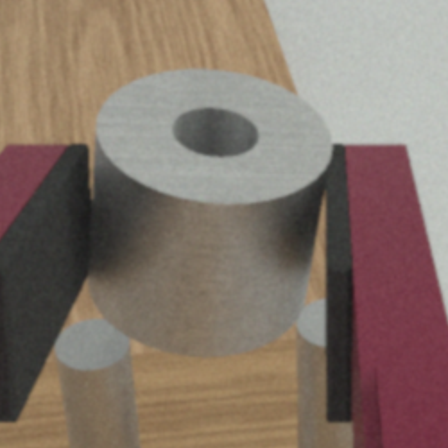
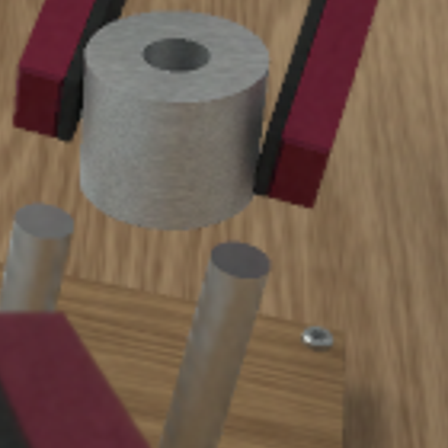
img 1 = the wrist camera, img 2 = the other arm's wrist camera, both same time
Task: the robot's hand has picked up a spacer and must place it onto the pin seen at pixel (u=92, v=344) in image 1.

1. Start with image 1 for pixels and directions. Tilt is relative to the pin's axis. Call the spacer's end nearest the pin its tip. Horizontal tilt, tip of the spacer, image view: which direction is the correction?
Right
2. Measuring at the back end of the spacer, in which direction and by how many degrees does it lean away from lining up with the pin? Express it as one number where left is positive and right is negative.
-8°
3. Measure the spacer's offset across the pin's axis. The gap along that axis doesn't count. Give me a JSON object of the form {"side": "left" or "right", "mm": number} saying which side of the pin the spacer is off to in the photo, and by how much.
{"side": "right", "mm": 13}
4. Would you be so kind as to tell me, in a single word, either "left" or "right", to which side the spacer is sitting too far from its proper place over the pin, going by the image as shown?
right
